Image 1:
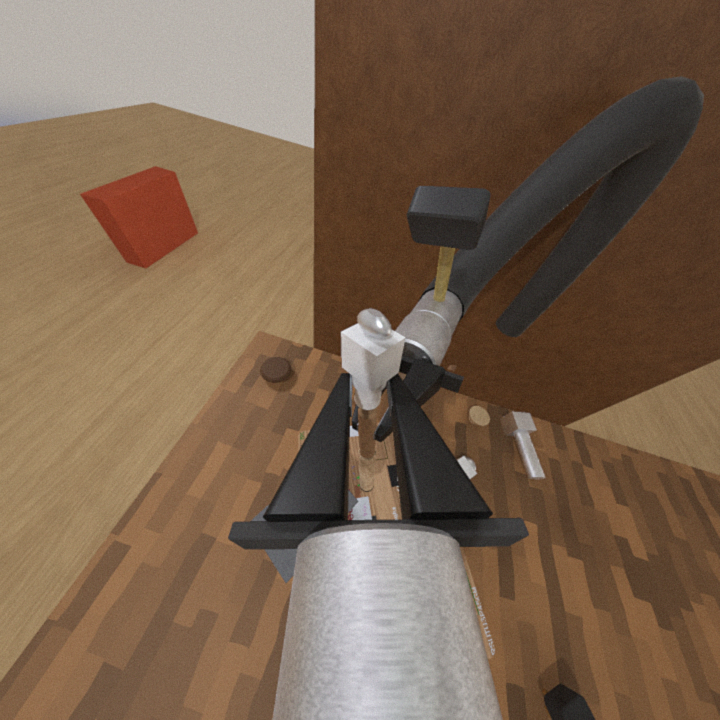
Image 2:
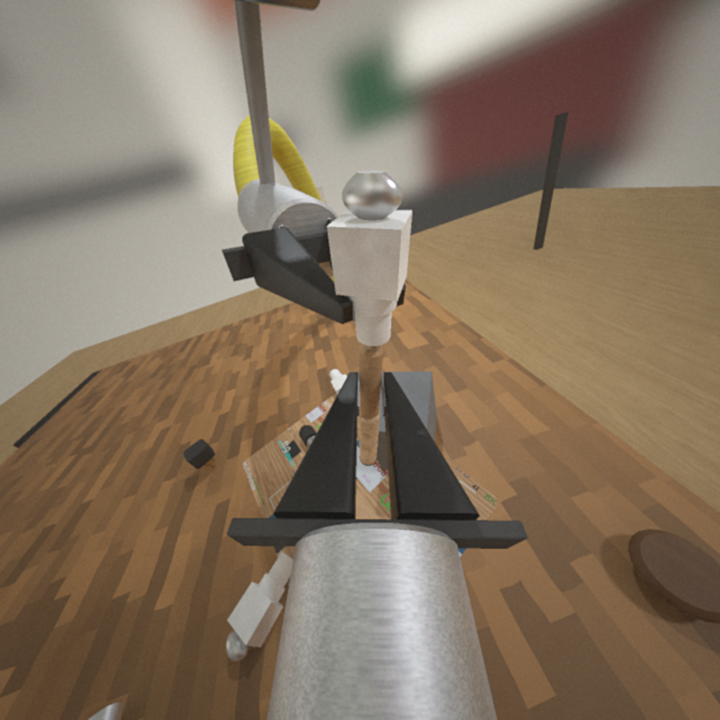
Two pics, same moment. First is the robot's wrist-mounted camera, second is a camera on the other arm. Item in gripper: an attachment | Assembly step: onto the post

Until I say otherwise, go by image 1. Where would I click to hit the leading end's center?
(367, 399)
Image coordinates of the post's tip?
(367, 409)
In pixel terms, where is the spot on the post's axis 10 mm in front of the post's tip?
(367, 401)
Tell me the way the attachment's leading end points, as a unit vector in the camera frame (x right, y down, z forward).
[-0.03, 0.74, 0.68]
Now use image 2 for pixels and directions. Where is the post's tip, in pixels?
(371, 346)
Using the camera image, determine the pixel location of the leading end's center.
(373, 335)
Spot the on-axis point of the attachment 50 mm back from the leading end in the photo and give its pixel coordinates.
(372, 242)
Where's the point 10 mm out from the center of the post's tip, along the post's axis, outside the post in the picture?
(371, 333)
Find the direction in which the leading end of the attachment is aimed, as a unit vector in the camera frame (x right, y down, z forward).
[0.05, 0.71, 0.70]
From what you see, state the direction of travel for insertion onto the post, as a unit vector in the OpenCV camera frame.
[0.01, 0.73, 0.69]
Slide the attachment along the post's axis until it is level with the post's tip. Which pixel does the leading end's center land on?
(373, 348)
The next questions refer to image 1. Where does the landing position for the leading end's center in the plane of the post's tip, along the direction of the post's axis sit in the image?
(367, 407)
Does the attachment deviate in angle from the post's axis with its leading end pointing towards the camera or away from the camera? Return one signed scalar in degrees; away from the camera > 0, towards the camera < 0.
0
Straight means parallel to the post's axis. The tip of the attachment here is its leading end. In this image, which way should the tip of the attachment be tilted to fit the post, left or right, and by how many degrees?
Right, 3 degrees
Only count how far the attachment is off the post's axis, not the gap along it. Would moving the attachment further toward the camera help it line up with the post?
Yes
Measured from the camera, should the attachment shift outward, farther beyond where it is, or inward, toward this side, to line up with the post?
Inward
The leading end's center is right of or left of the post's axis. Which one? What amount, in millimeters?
0 mm
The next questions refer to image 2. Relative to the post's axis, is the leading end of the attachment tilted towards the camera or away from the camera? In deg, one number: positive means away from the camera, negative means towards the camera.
2
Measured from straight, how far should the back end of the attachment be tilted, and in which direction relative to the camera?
2°, away from the camera
